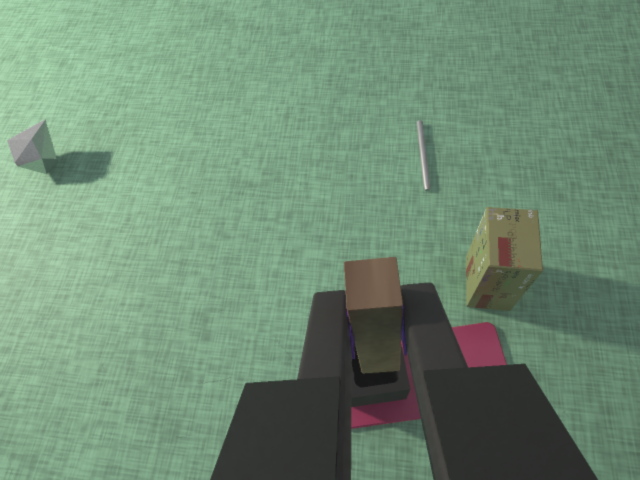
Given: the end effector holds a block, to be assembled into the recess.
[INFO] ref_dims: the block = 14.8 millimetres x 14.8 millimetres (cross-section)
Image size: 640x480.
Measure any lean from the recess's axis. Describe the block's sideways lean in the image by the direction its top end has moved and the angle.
Left, 1.8°
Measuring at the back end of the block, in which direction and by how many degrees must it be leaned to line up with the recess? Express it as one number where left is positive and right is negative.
-1.8°
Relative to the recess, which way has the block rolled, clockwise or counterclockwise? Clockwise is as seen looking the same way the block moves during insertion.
clockwise
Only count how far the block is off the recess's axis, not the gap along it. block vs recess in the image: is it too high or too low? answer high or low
low
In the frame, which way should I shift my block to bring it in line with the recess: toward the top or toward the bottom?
top
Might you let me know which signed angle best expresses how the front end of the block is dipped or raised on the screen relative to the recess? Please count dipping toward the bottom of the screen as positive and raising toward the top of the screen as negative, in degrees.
+3.3°
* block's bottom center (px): (379, 353)
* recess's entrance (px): (374, 362)
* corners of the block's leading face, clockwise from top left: (358, 336), (395, 333), (400, 370), (361, 373)
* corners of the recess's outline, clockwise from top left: (348, 343), (391, 337), (400, 381), (355, 388)
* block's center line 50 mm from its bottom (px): (374, 305)
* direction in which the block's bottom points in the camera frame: [0.13, 0.50, 0.85]
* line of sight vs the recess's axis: 12.0°
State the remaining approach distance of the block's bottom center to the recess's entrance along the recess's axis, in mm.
Hard to tell when looking along the axis: roughly 23 to 46 mm. A side view would settle it.
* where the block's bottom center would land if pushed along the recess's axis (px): (378, 368)
